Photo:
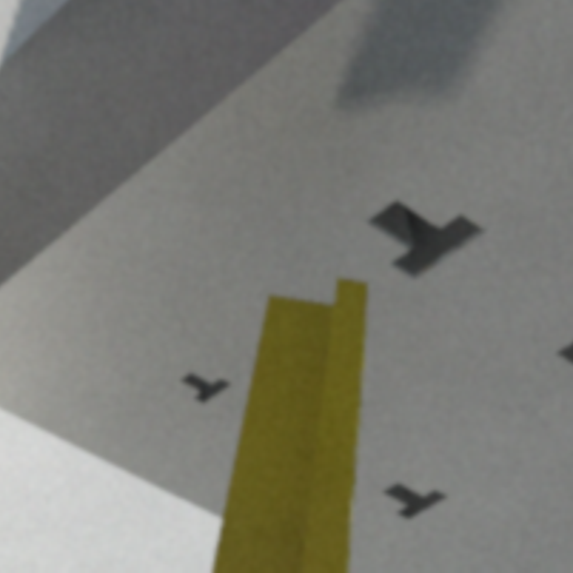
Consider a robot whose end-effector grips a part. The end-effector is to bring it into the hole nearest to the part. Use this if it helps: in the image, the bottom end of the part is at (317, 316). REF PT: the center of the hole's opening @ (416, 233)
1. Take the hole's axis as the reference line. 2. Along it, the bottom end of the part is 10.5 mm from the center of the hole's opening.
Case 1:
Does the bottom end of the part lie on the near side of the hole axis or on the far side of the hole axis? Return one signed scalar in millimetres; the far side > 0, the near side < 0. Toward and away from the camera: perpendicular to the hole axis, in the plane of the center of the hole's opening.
-2.3
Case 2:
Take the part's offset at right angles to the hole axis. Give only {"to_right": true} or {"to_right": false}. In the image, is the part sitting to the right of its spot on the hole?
{"to_right": false}
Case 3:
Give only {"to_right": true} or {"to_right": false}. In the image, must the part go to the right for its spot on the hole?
{"to_right": true}
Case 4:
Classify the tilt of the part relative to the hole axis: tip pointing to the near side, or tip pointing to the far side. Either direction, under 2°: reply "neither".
far side
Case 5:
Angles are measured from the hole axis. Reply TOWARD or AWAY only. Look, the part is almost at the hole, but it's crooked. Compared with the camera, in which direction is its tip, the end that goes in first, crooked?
AWAY
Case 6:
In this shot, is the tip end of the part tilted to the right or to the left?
It's tilted to the right.
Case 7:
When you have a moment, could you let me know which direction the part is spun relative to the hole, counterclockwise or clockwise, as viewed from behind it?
Counterclockwise
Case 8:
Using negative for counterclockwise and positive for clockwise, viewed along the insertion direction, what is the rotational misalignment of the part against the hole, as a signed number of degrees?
-42°
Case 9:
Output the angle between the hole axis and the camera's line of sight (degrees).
53°
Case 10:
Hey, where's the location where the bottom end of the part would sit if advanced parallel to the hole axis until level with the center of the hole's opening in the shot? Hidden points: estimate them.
(309, 231)
